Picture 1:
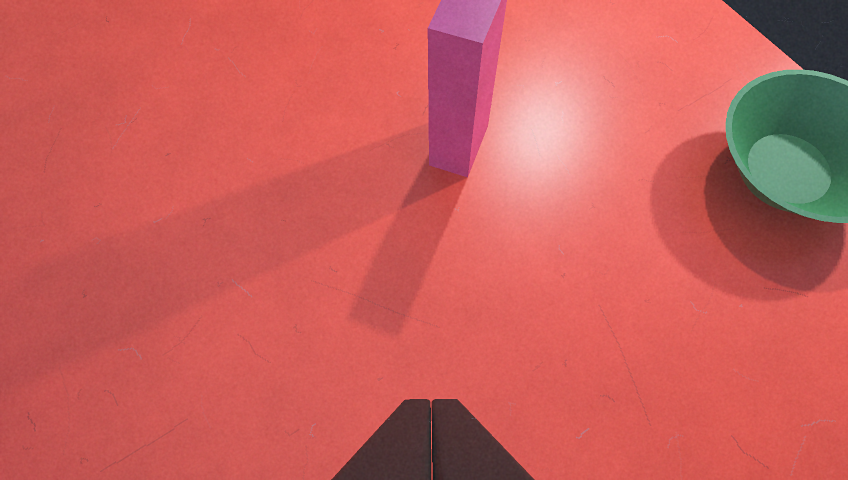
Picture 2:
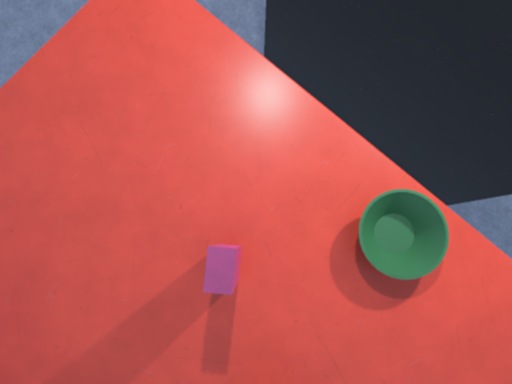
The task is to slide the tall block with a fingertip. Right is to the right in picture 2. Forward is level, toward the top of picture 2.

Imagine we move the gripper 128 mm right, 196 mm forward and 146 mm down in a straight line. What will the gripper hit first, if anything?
The bowl
